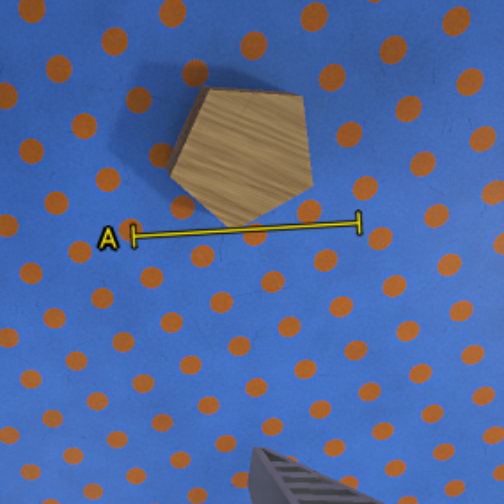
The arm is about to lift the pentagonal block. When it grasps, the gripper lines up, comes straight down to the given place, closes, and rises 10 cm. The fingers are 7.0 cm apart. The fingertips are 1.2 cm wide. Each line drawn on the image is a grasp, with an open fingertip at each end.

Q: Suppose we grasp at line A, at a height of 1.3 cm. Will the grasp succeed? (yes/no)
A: no
